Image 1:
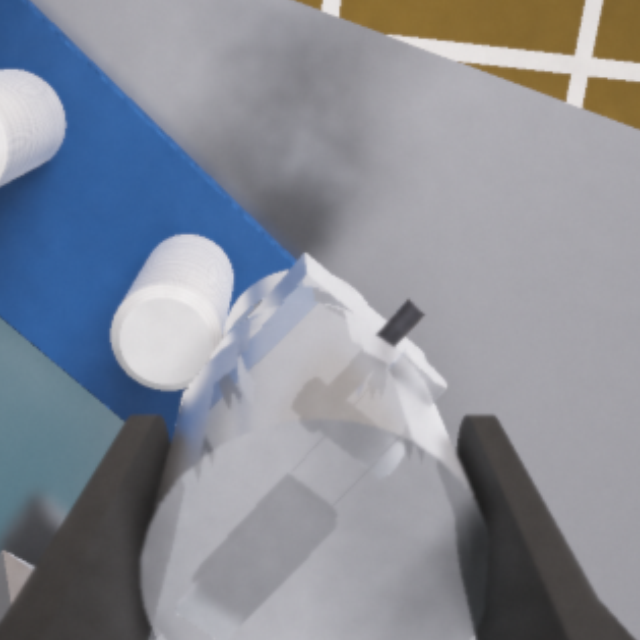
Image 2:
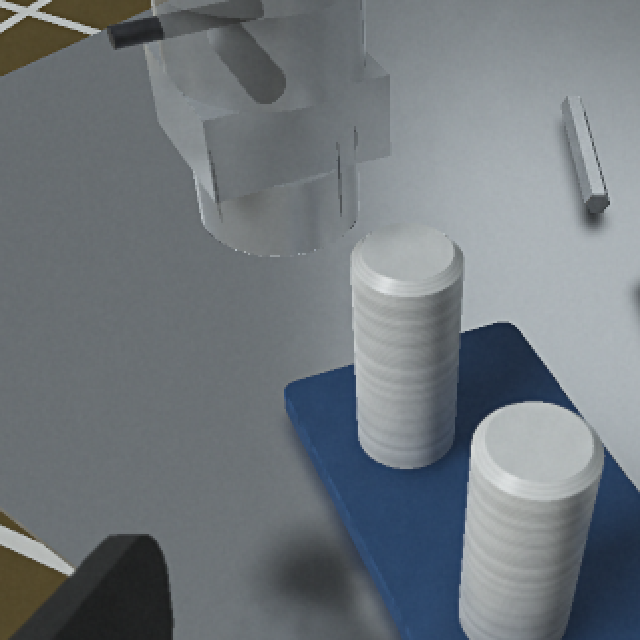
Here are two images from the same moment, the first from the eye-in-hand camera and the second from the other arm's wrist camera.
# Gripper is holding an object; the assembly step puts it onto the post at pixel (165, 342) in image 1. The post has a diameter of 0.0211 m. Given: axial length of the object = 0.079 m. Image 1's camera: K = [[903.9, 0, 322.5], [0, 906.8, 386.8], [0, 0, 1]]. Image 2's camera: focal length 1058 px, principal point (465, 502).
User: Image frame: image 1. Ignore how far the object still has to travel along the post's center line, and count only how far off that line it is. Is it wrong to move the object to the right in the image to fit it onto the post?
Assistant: Yes

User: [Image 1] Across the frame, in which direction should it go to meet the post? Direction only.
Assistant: left
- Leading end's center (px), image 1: (301, 345)
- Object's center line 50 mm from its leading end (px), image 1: (309, 462)
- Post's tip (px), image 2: (407, 251)
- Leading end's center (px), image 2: (280, 208)
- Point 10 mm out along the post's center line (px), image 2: (408, 204)
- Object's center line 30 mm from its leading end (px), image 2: (264, 52)
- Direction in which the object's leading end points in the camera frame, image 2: [-0.05, 0.63, 0.77]
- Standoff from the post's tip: 2 mm
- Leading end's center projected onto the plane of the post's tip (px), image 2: (281, 217)
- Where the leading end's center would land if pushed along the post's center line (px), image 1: (300, 342)

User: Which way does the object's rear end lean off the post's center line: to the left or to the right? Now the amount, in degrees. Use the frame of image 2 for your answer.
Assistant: 0 degrees

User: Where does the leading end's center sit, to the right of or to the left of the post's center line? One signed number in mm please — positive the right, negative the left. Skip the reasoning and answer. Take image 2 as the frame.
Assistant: -23

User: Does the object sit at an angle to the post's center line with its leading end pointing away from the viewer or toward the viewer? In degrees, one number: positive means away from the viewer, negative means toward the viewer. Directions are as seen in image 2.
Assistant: 0
